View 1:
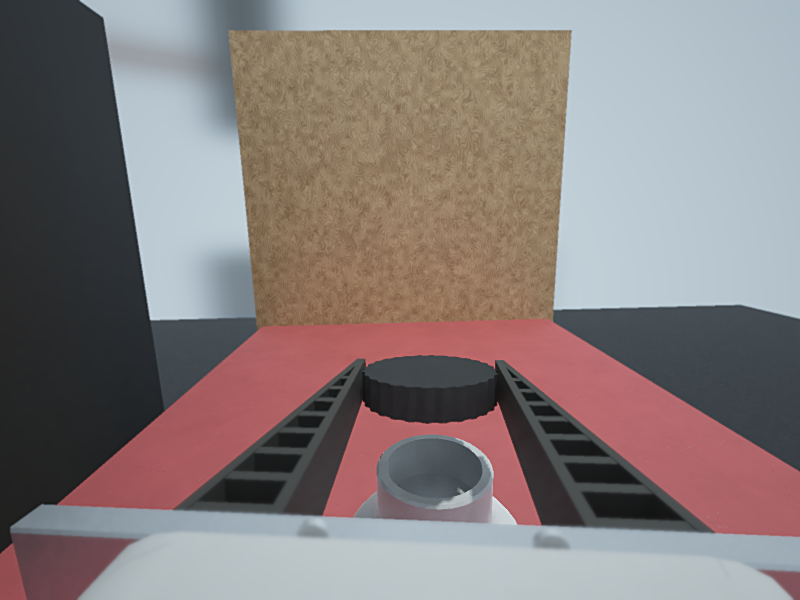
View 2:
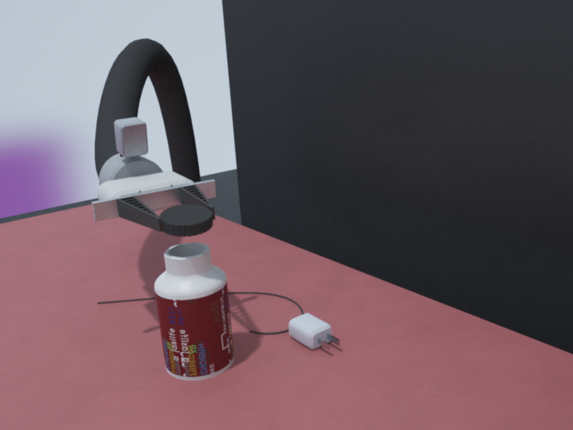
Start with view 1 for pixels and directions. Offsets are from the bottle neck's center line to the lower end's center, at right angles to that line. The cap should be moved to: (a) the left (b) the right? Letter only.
b
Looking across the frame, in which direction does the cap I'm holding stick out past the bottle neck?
To the left.
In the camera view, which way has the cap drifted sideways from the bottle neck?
To the left
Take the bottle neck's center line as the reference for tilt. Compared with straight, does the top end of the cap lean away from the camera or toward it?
away
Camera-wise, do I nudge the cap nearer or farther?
nearer
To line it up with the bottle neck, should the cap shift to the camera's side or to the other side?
the camera's side
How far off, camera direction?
3 mm too far from the camera.
